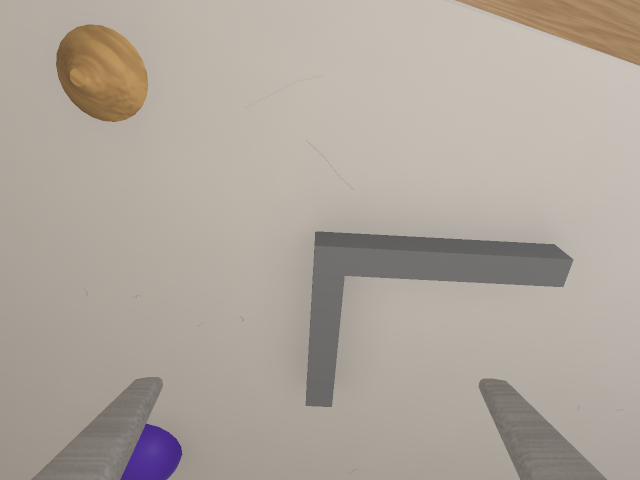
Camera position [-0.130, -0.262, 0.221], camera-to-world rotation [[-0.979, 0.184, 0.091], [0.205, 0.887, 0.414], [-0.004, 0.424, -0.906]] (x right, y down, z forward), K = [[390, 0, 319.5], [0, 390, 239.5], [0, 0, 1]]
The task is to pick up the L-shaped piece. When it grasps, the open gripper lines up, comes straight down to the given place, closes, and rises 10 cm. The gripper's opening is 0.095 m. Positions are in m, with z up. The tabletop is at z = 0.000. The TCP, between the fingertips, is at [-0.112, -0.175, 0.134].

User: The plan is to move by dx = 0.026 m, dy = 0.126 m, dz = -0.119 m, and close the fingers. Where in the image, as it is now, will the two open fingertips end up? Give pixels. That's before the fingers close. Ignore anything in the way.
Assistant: [255, 391] and [388, 391]

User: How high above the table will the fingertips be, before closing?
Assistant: 0.014 m

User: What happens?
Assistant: It's held firmly, and lifts cleanly.

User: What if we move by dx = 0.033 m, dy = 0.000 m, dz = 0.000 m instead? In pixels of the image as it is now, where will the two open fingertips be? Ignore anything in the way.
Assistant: [62, 398] and [370, 400]

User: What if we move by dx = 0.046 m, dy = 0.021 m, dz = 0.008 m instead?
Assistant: [40, 473] and [343, 474]

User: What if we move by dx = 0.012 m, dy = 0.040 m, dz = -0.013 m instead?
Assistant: [186, 439] and [438, 440]
